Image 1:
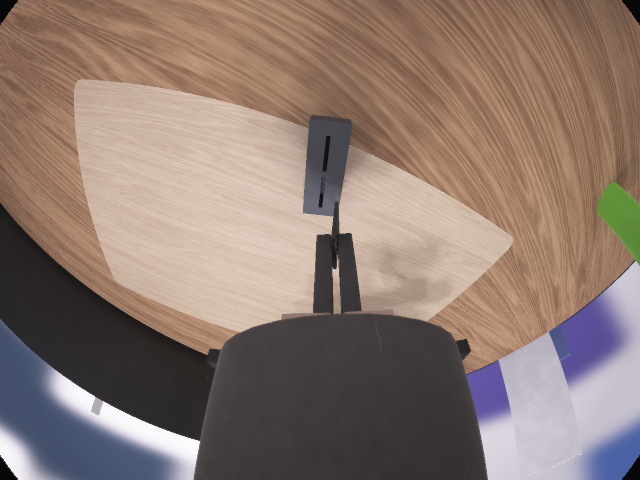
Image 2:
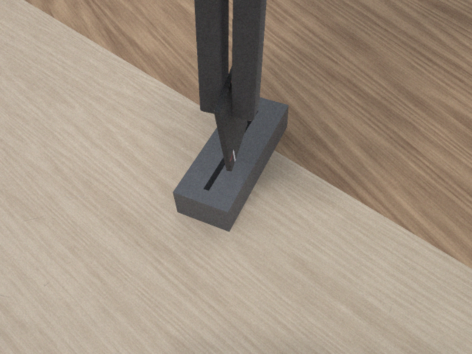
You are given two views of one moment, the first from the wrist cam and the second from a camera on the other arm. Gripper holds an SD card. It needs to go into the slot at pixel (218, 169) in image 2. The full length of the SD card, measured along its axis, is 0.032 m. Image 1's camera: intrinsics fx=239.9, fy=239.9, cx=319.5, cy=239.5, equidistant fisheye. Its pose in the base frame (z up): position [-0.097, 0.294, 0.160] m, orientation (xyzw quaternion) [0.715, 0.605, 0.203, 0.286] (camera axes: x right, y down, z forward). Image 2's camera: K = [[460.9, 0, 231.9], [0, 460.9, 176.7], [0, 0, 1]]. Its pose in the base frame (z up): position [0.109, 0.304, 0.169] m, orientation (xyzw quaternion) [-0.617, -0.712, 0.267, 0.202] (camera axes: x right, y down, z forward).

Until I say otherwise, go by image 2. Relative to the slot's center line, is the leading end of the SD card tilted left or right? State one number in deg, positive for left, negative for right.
-5
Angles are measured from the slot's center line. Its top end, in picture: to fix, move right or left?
right
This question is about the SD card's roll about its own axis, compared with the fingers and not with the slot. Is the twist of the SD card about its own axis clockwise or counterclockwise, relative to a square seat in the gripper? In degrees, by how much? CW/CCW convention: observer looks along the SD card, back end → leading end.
0°
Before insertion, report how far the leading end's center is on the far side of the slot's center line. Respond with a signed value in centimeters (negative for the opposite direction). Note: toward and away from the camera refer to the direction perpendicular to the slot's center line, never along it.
-0.81
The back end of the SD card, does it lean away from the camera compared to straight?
No
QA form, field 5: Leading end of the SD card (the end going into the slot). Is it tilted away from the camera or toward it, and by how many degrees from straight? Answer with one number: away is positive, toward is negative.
3°
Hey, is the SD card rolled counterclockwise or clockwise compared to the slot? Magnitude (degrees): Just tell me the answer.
counterclockwise, 10°
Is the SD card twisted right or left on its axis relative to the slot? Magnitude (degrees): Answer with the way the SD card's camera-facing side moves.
right, 10°
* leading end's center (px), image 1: [337, 216]
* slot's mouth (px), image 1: [321, 192]
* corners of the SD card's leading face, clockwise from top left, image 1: [334, 201], [338, 201], [339, 231], [336, 230]
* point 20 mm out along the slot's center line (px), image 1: [320, 208]
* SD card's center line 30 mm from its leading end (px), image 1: [334, 252]
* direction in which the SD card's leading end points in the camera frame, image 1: [0.11, -0.71, 0.70]
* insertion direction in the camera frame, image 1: [0.06, -0.65, 0.75]
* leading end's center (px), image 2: [237, 147]
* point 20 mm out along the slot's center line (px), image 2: [215, 137]
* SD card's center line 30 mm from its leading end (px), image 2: [227, 90]
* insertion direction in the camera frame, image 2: [0.04, 0.63, 0.78]
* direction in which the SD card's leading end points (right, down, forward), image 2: [0.12, 0.58, 0.80]
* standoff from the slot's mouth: 2.22 cm
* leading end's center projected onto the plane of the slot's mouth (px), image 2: [239, 182]
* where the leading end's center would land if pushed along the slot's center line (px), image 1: [337, 198]
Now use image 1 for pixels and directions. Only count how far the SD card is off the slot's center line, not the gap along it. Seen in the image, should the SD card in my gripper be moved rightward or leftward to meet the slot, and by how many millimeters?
Leftward, 10.9 mm
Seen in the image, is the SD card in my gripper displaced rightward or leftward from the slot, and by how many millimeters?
Rightward, 10.9 mm
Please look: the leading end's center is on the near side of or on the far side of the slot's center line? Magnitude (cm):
far side, 0.40 cm
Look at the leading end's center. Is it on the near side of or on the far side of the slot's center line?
far side
